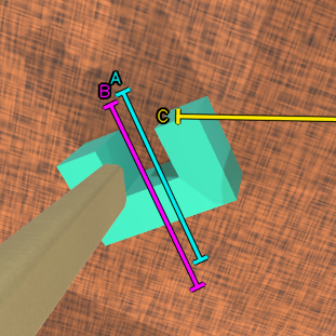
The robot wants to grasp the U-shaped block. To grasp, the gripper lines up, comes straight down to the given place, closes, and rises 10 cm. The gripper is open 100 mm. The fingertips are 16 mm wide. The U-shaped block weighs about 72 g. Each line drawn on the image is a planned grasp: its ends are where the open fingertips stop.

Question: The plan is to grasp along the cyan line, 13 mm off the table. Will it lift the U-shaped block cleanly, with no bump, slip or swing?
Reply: Yes.
